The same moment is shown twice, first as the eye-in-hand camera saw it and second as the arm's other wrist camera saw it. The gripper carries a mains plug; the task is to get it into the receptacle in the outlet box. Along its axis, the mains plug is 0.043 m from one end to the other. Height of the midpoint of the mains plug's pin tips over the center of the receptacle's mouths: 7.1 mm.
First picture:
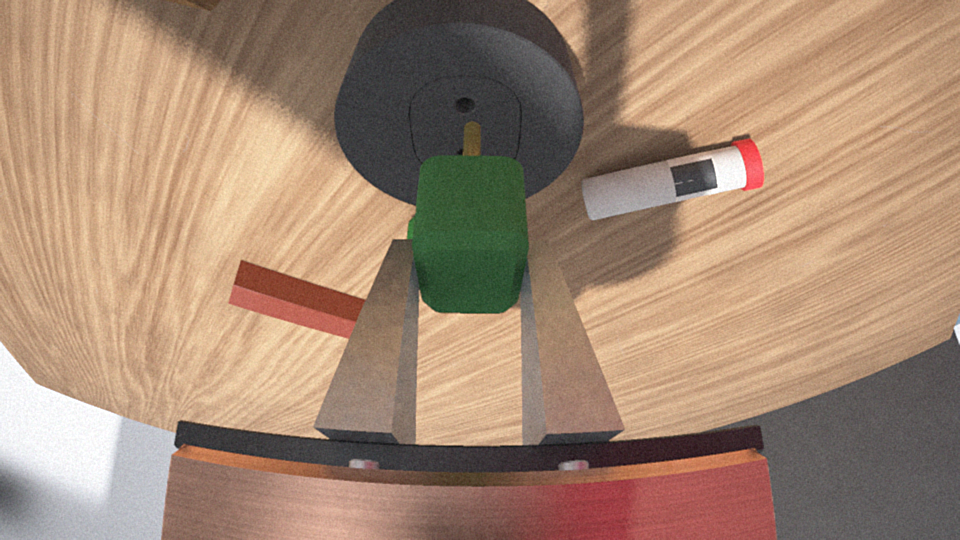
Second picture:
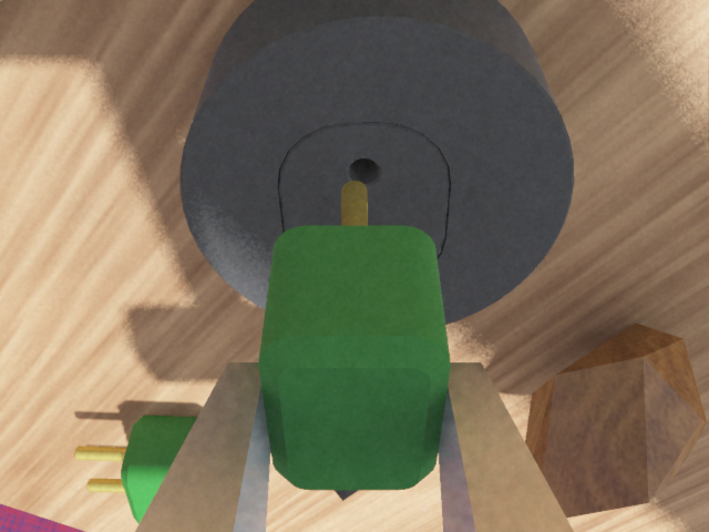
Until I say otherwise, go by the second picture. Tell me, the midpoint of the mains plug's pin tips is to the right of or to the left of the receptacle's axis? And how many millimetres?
Left, 1.9 mm
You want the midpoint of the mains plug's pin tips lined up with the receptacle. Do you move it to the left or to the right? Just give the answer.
Right
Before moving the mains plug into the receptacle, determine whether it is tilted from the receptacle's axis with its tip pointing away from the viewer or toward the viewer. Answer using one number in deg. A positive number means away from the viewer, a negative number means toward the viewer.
0.0
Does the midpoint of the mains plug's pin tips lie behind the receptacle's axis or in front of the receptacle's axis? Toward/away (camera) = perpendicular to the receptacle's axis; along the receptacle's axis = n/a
In front
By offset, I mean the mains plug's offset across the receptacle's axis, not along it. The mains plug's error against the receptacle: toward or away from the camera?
Toward
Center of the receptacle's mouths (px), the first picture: [465, 131]
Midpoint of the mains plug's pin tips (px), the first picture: [471, 152]
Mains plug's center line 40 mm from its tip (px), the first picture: [470, 273]
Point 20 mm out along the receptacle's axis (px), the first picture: [464, 181]
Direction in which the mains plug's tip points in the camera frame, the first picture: [-0.01, -0.85, 0.53]
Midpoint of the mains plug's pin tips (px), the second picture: [354, 231]
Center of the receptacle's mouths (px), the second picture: [364, 213]
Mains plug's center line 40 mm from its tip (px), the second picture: [354, 414]
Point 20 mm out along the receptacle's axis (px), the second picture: [365, 287]
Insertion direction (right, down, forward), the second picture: [0.00, -0.67, 0.74]
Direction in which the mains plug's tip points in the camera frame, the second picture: [0.00, -0.67, 0.74]
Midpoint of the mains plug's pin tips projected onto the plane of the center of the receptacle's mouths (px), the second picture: [354, 208]
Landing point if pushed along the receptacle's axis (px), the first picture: [472, 135]
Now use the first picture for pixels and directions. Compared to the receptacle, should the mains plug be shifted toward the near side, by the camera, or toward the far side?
Toward the near side, 1.4 mm.
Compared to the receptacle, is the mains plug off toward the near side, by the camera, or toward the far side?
Toward the far side, 1.4 mm.
